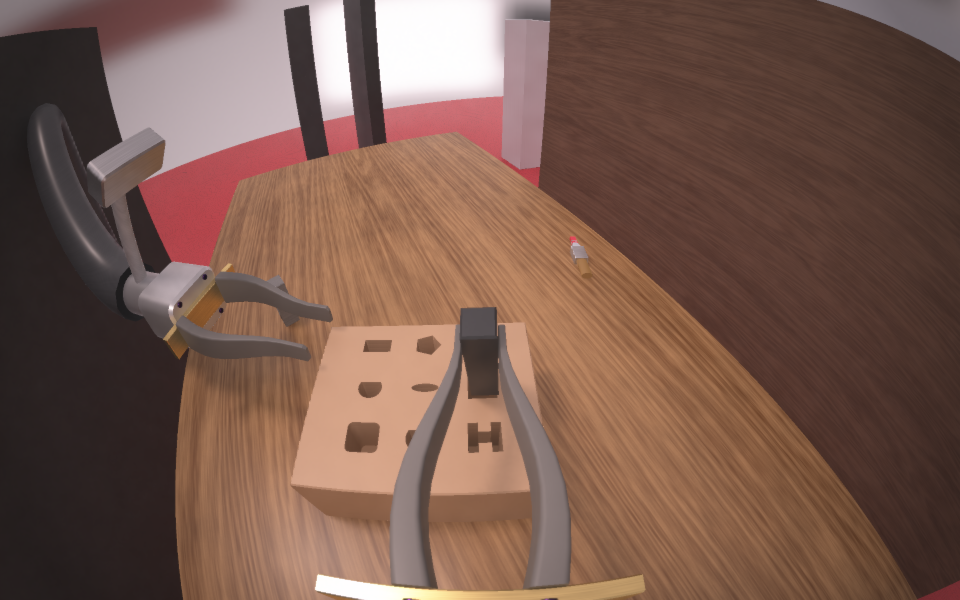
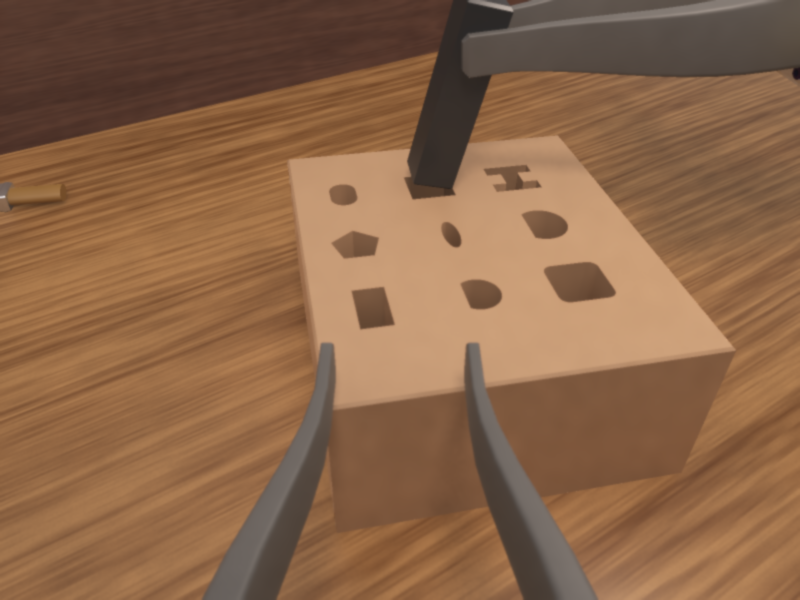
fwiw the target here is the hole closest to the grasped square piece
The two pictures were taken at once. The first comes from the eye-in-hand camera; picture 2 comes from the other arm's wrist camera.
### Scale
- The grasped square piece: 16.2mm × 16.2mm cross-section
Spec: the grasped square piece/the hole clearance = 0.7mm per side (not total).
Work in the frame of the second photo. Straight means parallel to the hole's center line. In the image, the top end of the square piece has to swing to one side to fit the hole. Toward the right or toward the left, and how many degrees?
Toward the left, 14°
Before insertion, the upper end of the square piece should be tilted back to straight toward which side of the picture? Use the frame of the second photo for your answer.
Left
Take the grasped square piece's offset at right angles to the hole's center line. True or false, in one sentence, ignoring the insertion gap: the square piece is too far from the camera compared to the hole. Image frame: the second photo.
True, it is too far from the camera.
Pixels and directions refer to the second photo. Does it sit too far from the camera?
Yes.
